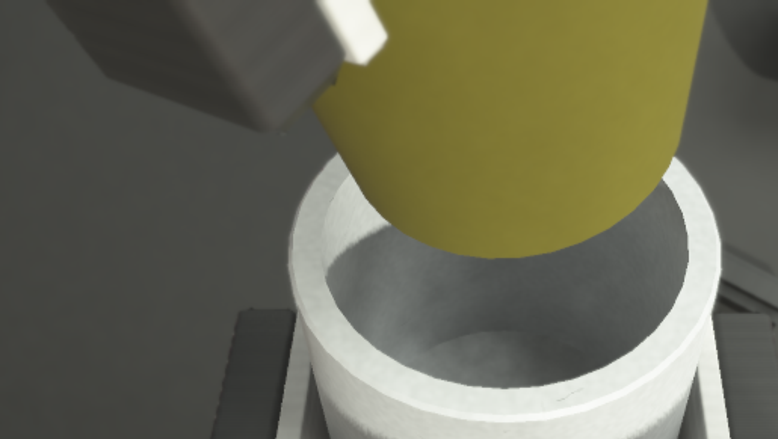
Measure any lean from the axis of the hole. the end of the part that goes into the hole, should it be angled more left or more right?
left
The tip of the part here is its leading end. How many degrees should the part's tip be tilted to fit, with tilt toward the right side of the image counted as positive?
-7°
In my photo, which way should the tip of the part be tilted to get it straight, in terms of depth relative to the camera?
Toward the camera
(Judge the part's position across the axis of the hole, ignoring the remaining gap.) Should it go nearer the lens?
Yes
